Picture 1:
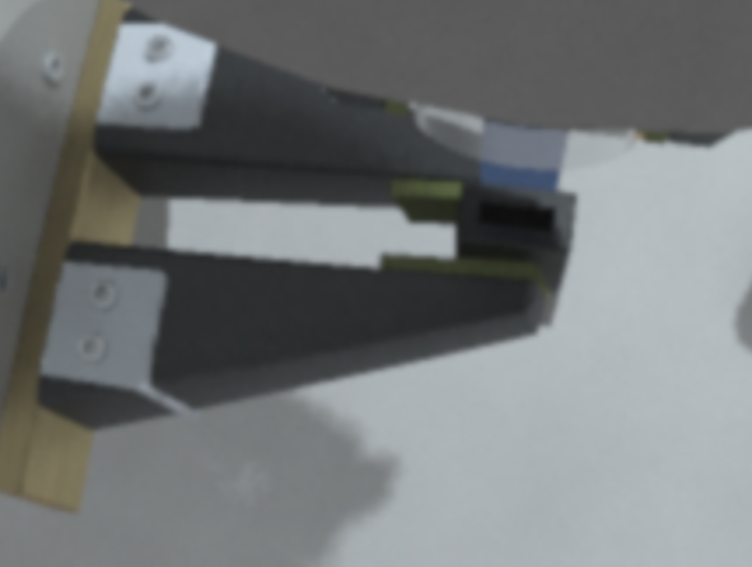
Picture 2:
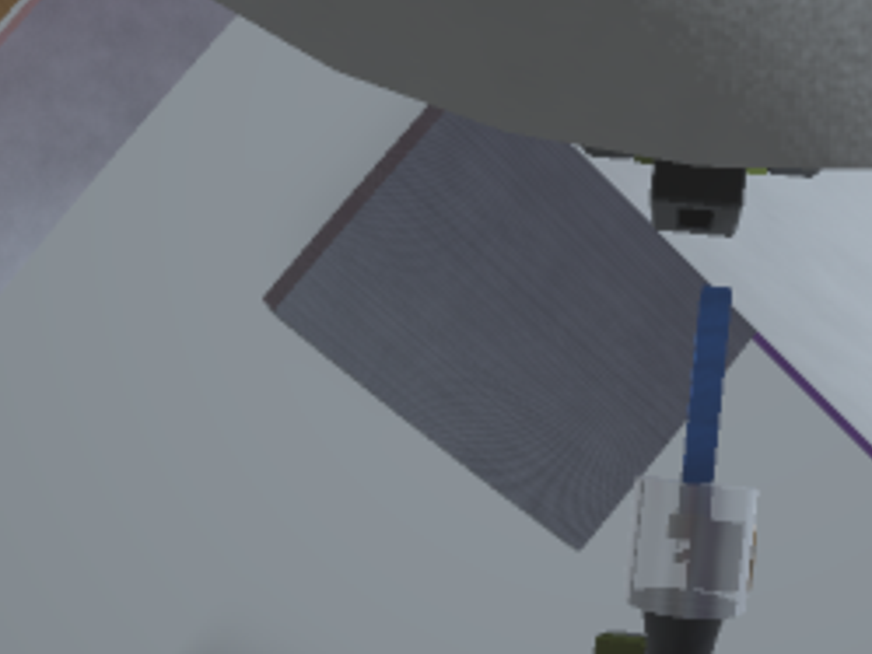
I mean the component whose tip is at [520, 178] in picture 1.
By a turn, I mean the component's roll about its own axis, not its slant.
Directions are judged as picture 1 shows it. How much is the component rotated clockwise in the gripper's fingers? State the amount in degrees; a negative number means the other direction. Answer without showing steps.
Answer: 0
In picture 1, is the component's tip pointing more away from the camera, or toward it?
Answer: Away
